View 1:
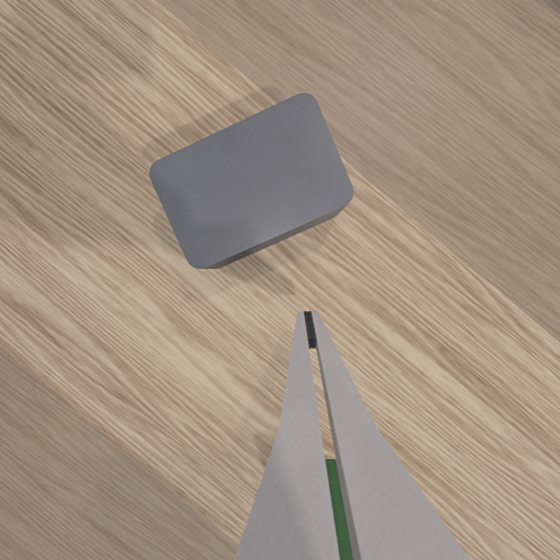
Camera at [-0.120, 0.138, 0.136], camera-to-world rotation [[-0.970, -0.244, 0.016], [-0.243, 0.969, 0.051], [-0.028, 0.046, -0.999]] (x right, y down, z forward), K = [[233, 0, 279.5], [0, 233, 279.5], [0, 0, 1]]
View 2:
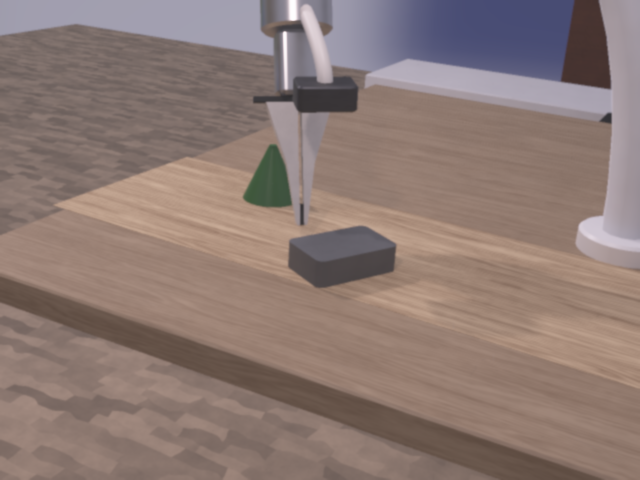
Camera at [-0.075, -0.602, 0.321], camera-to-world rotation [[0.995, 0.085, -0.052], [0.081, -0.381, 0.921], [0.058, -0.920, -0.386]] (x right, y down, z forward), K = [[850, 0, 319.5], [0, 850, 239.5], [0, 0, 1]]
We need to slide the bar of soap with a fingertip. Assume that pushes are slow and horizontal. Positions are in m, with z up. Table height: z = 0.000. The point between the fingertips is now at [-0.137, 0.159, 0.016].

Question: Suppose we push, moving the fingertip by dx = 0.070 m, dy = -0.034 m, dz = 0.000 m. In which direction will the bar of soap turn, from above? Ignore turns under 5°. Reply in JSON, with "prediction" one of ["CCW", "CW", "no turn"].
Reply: {"prediction": "CW"}

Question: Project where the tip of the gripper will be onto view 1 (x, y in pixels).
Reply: [192, 219]

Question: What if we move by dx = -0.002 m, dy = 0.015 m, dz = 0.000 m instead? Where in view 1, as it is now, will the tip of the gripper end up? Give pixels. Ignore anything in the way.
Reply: [304, 345]

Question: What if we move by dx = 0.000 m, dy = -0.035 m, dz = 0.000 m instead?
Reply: [324, 251]

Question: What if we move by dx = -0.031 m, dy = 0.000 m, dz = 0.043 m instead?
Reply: [410, 365]
